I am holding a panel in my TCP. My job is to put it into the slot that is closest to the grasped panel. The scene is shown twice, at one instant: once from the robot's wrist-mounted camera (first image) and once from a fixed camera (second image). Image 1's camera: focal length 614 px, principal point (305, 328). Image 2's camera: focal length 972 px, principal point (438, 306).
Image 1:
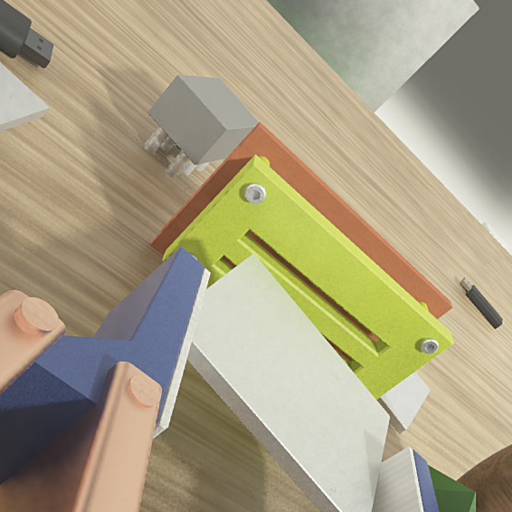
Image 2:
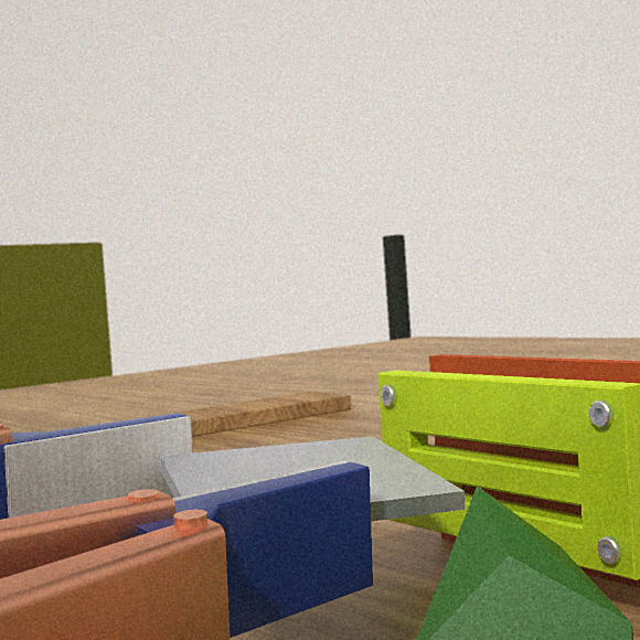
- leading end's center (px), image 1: (318, 340)
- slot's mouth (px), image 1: (317, 296)
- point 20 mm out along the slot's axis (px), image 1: (318, 337)
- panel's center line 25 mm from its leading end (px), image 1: (296, 379)
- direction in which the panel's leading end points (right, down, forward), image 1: [0.22, -0.34, 0.92]
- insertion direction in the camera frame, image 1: [0.01, -0.57, 0.82]
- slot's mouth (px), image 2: (484, 451)
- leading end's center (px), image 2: (413, 468)
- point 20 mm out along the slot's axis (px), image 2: (418, 467)
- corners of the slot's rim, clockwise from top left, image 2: (408, 433), (576, 455), (577, 474), (409, 448)
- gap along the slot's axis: 2.13 cm
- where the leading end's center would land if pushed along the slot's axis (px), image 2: (484, 451)
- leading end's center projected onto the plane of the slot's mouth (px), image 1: (317, 296)

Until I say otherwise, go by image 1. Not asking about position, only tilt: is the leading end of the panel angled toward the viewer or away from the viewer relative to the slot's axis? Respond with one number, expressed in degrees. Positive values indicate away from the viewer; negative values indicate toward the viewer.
15

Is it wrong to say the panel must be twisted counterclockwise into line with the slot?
No

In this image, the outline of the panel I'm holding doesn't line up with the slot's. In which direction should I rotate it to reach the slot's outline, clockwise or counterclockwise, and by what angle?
Counterclockwise, 4°.

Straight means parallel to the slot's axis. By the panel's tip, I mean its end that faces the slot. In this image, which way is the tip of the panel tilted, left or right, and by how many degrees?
Right, 12 degrees

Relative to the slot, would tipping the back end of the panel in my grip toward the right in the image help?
Yes

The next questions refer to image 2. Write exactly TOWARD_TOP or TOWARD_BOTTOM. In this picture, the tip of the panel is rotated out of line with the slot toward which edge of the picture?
TOWARD_BOTTOM

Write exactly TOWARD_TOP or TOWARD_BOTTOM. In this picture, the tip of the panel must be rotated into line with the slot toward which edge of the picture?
TOWARD_TOP
